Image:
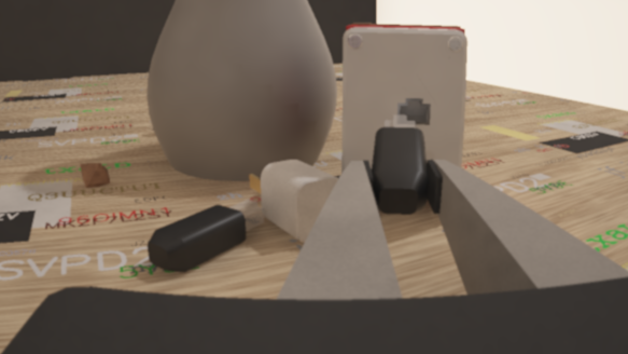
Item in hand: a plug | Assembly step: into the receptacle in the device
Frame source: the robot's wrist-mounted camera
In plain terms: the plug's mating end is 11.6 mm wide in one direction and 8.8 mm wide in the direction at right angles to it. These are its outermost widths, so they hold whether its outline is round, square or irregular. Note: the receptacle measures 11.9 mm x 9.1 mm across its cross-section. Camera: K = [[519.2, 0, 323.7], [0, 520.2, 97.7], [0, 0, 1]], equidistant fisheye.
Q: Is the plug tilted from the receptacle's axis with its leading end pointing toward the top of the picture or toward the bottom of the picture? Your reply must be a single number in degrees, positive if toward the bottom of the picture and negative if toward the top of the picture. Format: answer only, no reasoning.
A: -11
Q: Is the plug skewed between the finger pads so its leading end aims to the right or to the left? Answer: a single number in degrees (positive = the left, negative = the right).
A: -8
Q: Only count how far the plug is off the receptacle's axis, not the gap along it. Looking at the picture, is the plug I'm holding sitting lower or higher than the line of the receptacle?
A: lower
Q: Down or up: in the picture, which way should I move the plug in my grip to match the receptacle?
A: up
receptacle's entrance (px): [413, 114]
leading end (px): [399, 128]
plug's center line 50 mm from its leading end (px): [398, 194]
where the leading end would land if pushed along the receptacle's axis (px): [400, 117]
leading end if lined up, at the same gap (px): [414, 124]
